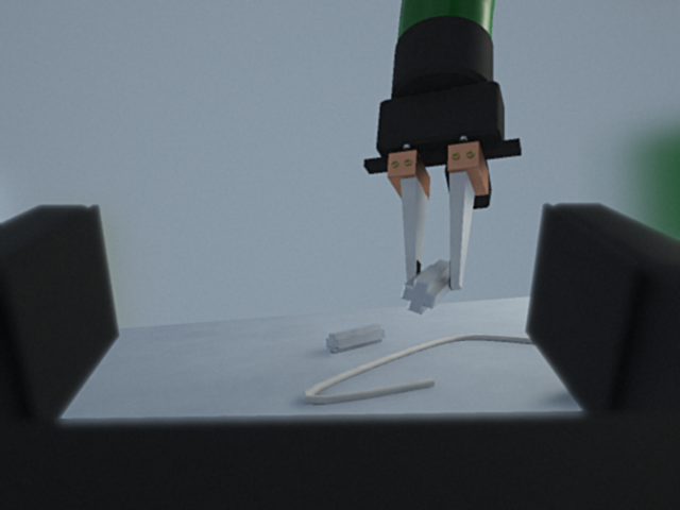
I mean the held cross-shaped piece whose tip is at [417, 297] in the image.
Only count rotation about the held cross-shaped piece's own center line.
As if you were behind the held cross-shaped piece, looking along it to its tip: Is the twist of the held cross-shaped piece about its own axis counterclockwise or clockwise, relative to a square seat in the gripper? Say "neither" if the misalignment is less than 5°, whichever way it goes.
Counterclockwise
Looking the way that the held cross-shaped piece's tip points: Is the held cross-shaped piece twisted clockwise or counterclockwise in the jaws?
Counterclockwise
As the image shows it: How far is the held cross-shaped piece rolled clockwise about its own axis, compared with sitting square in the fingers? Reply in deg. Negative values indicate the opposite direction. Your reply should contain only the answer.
+21
